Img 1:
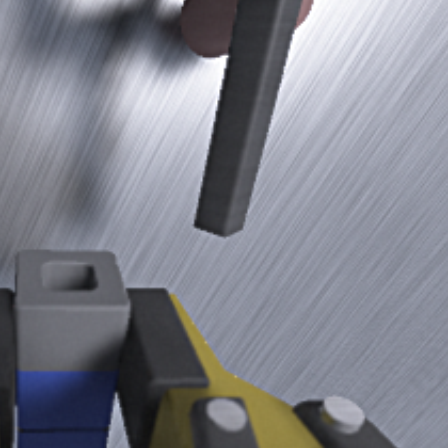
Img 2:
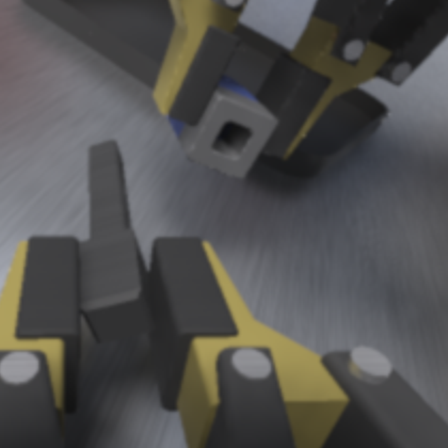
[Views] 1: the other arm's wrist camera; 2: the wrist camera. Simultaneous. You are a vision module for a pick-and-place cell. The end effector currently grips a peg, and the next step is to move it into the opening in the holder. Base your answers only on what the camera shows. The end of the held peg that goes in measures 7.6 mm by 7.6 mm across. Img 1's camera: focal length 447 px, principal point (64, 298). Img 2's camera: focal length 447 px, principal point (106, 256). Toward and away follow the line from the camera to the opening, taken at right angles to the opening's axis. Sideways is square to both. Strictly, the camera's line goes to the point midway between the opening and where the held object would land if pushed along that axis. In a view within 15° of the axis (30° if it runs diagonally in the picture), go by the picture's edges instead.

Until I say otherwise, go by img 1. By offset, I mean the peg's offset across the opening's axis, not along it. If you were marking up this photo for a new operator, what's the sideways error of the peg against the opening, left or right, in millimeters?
Right, 24.7 mm
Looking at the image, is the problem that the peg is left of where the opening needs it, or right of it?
It's right of it.
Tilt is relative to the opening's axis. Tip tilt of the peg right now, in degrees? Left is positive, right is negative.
-2°
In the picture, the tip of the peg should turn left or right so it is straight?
left
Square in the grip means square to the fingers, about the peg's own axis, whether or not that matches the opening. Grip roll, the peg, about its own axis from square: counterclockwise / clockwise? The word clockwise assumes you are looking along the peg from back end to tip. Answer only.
Counterclockwise
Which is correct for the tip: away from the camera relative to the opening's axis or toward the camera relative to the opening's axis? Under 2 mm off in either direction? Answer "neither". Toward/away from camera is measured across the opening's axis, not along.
Away
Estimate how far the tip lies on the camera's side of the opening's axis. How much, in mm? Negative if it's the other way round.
-22.8
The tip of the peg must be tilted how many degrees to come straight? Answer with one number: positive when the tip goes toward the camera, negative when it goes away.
-4°
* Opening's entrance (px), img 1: (69, 275)
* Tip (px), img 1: (217, 228)
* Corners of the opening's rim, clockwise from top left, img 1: (43, 262), (92, 262), (97, 290), (44, 289)
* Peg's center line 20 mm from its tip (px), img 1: (242, 121)
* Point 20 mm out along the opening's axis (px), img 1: (77, 158)
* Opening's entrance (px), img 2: (232, 140)
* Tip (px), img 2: (105, 155)
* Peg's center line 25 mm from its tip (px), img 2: (110, 210)
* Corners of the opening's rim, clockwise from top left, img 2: (226, 119), (254, 131), (237, 160), (209, 149)
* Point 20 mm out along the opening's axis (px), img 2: (257, 174)
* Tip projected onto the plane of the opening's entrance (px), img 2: (105, 151)
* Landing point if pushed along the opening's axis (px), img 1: (214, 238)
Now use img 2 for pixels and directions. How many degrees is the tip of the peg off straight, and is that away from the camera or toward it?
3°, toward the camera
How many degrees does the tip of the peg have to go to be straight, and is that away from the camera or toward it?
3°, away from the camera
